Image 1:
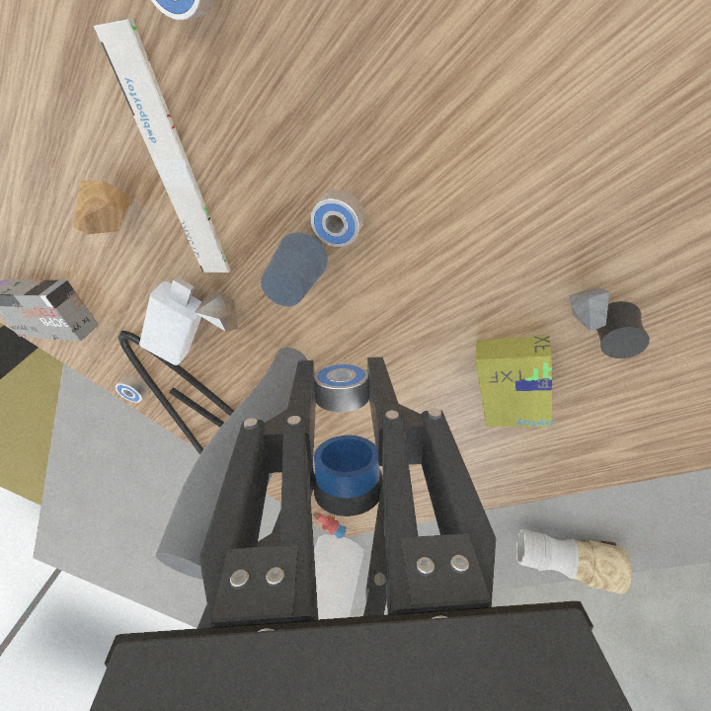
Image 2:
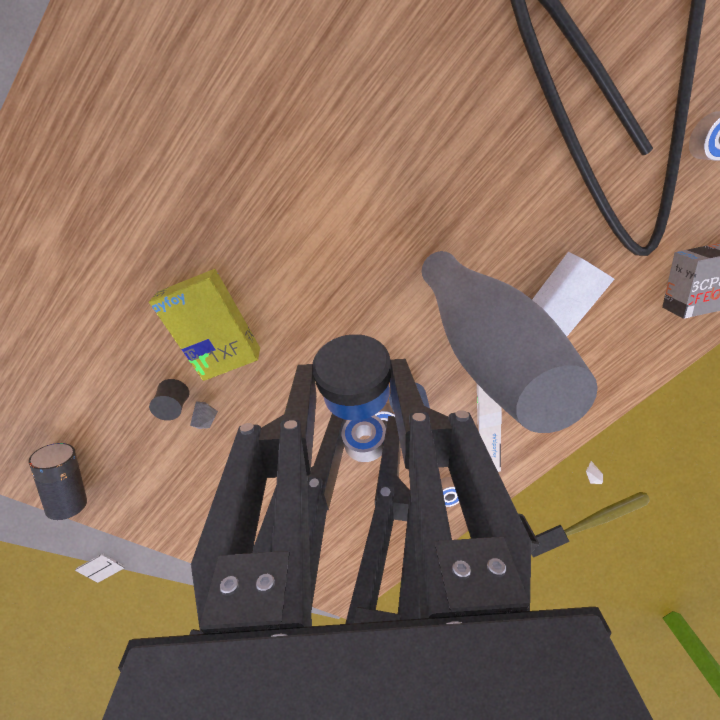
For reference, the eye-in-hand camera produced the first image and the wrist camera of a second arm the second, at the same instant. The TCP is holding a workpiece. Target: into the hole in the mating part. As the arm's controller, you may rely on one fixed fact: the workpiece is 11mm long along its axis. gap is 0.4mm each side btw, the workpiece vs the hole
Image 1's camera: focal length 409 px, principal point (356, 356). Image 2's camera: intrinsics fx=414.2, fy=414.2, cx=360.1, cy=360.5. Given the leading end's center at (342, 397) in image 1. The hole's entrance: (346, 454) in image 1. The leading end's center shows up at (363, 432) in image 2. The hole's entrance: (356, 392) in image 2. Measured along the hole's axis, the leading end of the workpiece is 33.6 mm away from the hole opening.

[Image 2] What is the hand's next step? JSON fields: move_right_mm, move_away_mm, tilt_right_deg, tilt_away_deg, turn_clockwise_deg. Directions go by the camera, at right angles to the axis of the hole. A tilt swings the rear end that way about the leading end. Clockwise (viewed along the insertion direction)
{"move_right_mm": 0.0, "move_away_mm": 2.4, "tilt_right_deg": 0, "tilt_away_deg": 0, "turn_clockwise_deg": 0}
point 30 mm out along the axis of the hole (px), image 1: (344, 401)
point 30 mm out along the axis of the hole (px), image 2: (362, 424)
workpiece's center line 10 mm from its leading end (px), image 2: (365, 441)
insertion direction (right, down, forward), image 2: [-0.10, -0.64, -0.76]
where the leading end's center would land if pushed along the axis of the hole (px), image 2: (357, 396)
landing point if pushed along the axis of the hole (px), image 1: (345, 457)
